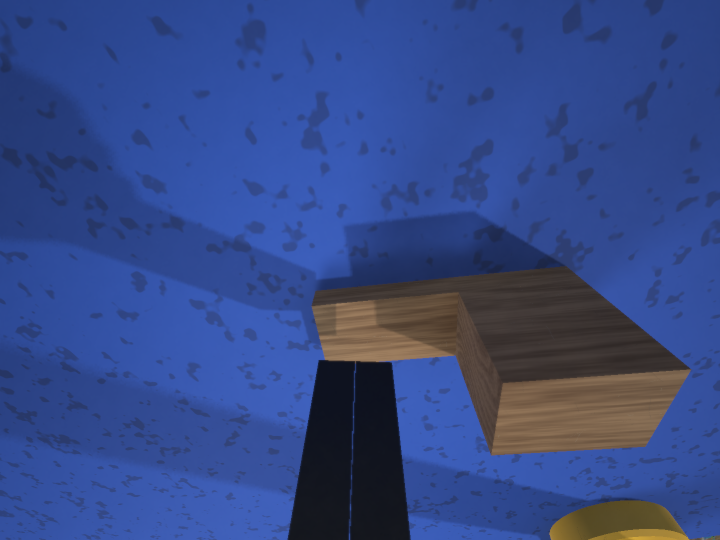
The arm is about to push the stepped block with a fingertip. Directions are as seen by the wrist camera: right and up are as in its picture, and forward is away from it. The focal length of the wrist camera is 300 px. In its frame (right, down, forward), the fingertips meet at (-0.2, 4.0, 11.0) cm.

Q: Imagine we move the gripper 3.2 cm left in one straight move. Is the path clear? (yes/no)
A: yes
